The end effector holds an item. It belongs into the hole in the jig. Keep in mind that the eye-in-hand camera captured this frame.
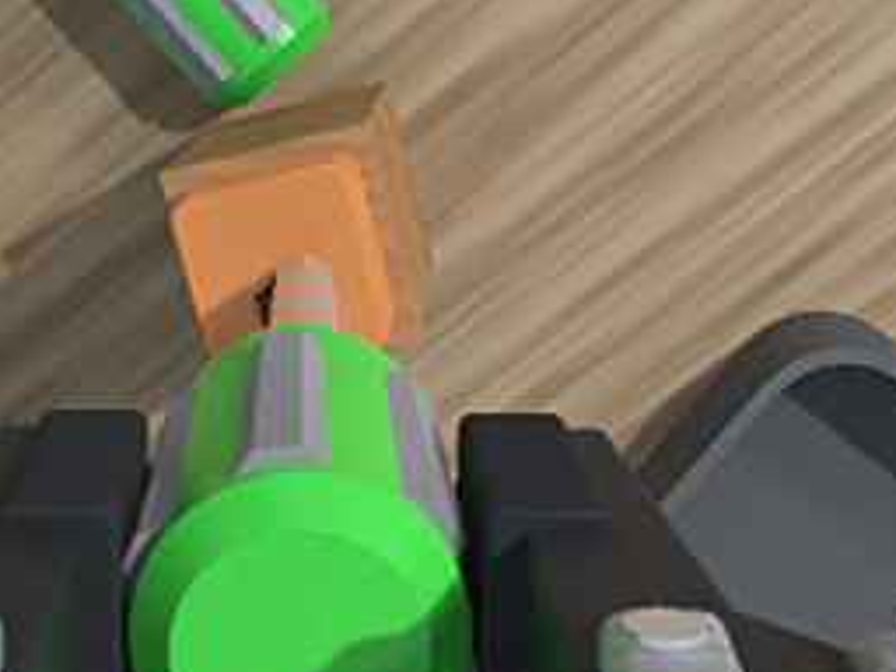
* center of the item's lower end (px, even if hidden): [303, 281]
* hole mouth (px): [284, 305]
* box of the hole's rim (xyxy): [255, 276, 313, 334]
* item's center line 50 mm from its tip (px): [303, 378]
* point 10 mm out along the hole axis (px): [275, 323]
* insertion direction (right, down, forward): [0.09, -0.25, 0.97]
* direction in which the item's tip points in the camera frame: [-0.01, -0.23, 0.97]

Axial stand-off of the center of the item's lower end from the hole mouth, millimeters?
Unclear when looking along the axis: roughly 0 to 18 mm. A look from the side would help.
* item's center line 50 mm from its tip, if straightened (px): [254, 383]
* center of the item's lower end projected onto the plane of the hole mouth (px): [304, 280]

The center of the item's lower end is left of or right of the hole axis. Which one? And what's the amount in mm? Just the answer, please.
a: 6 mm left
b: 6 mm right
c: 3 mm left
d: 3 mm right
d

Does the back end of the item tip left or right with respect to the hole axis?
right

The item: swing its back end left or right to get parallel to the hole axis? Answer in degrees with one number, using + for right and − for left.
-6

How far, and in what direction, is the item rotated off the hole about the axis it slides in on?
15 degrees clockwise

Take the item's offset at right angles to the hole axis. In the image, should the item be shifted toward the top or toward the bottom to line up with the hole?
Toward the bottom

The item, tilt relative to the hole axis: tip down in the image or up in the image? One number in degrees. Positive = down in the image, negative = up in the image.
+1

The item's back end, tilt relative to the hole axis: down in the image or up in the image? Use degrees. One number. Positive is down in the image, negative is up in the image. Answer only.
-1
